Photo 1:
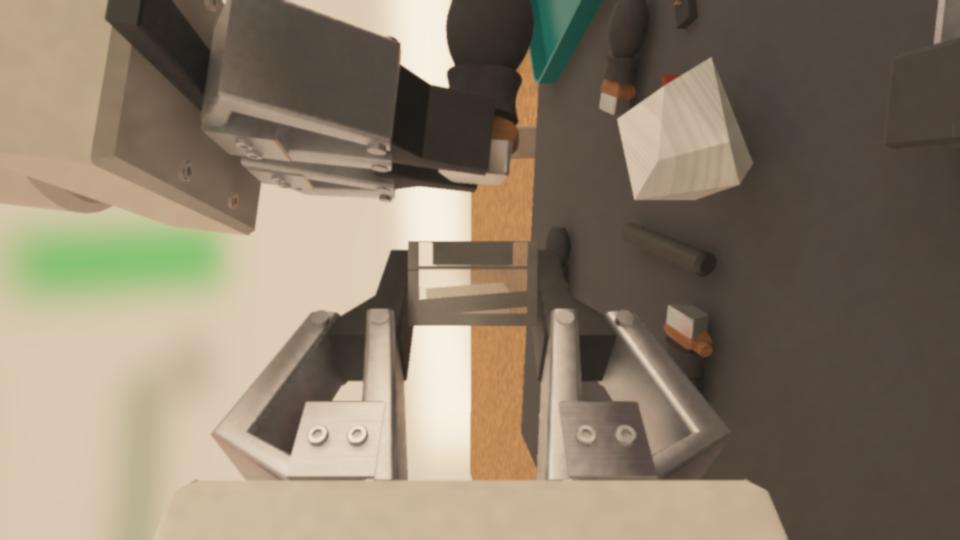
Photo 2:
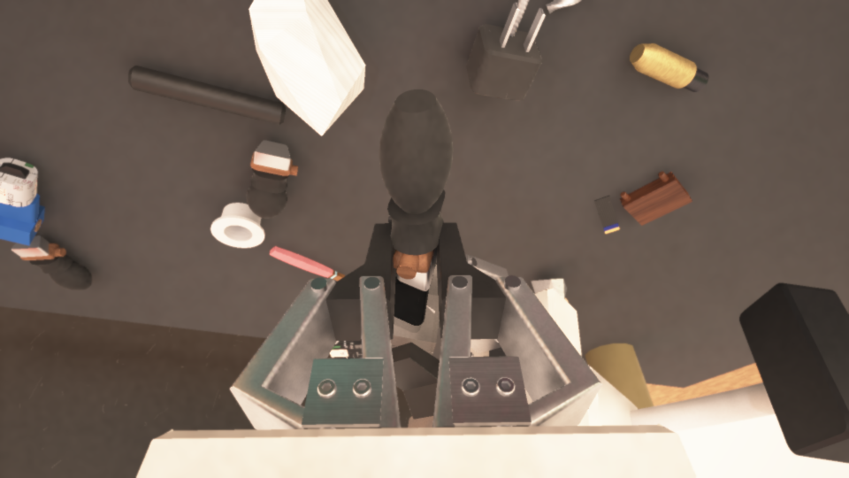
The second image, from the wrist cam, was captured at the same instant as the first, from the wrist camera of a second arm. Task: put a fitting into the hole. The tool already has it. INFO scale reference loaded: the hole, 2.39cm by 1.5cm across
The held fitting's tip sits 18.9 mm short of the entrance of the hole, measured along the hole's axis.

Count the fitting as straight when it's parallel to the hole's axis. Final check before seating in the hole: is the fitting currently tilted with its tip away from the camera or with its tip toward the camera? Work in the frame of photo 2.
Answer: It is tilted with its tip 6° toward the camera.

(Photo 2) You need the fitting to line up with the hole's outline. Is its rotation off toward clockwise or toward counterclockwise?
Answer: It's off toward clockwise.

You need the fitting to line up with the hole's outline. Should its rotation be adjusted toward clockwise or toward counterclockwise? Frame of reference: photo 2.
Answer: It should be adjusted toward counterclockwise.

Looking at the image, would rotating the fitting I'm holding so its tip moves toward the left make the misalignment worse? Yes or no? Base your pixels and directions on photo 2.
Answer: No

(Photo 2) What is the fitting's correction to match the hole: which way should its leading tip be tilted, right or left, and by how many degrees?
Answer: Left, 8 degrees

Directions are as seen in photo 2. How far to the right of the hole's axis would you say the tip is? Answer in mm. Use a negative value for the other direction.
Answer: 1.9

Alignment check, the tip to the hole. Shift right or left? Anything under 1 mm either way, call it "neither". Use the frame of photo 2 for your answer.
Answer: Left
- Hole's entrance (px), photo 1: (472, 241)
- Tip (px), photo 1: (474, 178)
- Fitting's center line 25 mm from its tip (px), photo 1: (482, 98)
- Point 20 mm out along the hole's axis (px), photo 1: (472, 175)
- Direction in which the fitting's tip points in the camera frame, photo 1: [-0.10, 0.99, -0.08]
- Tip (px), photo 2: (417, 268)
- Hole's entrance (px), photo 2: (407, 295)
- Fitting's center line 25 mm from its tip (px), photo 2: (417, 215)
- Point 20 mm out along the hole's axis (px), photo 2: (412, 266)
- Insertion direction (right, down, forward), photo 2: [-0.12, 0.63, 0.77]
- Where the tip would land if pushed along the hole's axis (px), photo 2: (412, 295)
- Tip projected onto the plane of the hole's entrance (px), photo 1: (474, 241)
